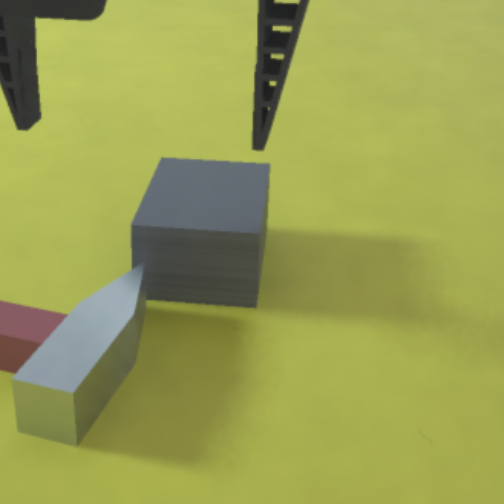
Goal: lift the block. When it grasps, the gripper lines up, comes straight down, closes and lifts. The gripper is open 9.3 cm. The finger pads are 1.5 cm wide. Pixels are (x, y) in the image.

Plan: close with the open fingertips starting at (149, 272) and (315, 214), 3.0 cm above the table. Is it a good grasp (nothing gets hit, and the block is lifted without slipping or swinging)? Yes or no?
No
